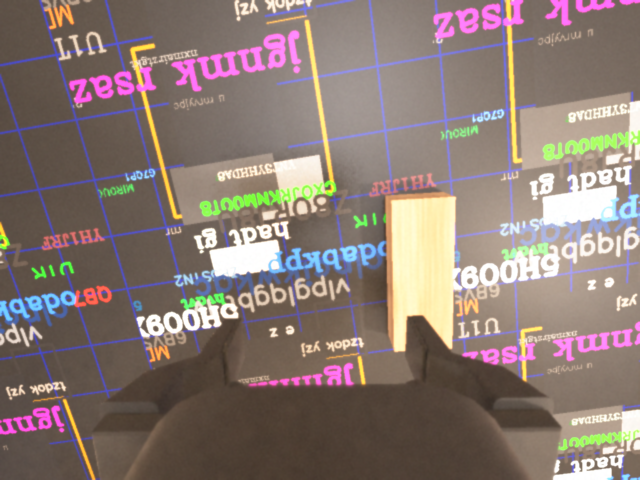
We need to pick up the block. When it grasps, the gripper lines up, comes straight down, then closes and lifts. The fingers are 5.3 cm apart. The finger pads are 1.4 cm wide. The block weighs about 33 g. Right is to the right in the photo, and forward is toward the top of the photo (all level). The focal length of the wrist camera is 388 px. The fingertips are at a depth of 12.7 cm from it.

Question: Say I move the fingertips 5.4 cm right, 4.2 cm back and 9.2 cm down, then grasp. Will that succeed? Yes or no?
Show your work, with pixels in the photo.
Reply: Open fingertips: [370, 327] and [460, 326]
Their height above the table: 0.8 cm
Way in: clear.
The fingers overlap it by 1.2 cm from their tips.
Width at the pads: 3.2 cm
Once gripped, the pads press on it head-on.
Weight: about 33 g
Center of mass: [418, 272], 3.4 cm horizontally from the middle of where it's gripped
The pads can hold that.
Answer: Yes

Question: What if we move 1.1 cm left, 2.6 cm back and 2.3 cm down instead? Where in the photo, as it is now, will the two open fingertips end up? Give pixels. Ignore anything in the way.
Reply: [231, 368] and [363, 367]

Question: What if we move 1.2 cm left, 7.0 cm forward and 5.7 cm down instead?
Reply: [233, 124] and [357, 122]

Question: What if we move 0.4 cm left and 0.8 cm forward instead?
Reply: [229, 315] and [393, 313]

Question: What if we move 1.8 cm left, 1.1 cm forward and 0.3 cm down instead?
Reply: [190, 301] and [351, 299]
